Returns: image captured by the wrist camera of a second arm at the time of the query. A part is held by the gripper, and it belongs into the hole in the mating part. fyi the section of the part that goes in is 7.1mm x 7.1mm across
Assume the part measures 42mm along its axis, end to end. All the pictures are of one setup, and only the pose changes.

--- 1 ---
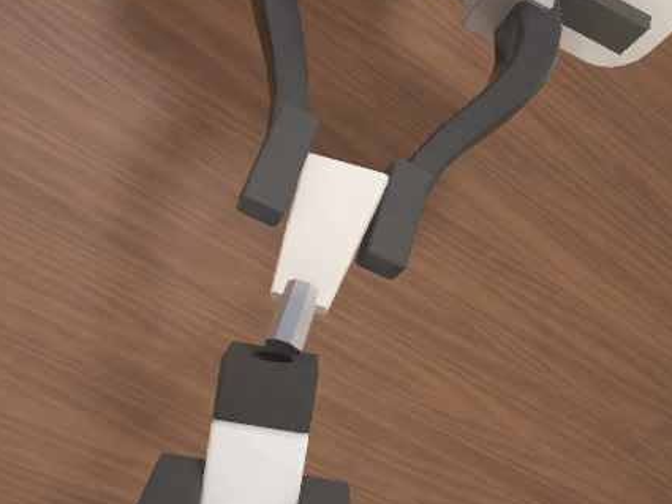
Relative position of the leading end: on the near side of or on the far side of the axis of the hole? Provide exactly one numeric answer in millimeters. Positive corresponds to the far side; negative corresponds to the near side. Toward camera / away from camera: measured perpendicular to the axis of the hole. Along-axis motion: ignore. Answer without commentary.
-0.9
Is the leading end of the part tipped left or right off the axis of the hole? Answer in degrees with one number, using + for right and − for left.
-10
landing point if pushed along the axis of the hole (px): [280, 359]
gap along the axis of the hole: 2.1 mm

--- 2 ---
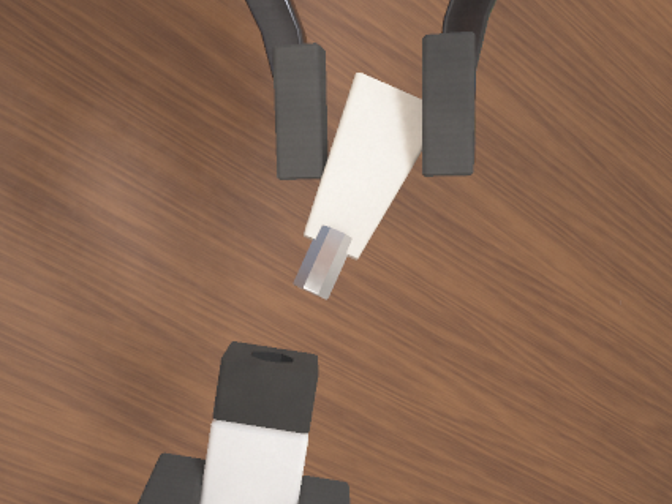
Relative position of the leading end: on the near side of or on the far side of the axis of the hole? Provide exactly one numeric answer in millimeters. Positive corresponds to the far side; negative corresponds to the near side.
4.0
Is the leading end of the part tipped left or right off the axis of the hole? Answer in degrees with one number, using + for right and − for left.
-15
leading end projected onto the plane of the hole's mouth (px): [299, 356]
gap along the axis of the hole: 12.3 mm
